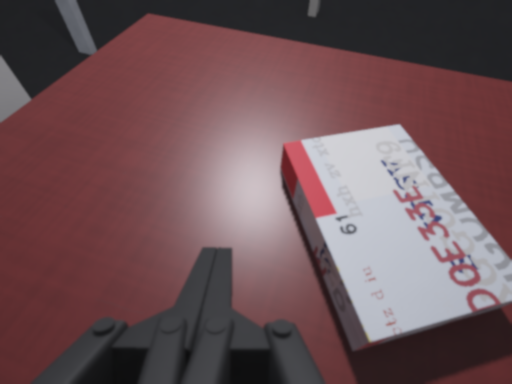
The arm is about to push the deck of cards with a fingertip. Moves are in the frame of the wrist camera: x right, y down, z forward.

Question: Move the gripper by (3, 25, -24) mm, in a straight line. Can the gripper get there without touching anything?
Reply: Yes

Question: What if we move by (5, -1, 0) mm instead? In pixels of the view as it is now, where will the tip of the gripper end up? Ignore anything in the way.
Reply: (230, 269)

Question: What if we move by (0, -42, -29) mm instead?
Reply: (203, 153)

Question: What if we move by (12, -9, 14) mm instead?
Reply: (250, 242)
